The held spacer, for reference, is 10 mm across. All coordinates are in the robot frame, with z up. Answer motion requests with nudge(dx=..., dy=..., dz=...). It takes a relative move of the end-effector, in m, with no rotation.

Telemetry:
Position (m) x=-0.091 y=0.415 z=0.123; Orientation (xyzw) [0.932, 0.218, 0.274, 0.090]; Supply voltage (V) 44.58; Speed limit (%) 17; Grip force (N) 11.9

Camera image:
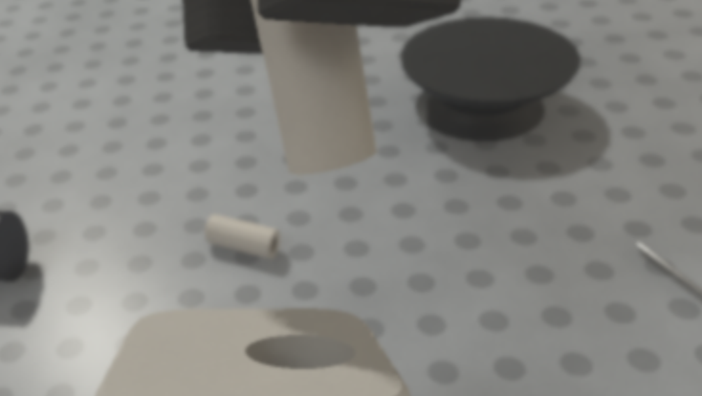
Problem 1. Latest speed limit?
17%
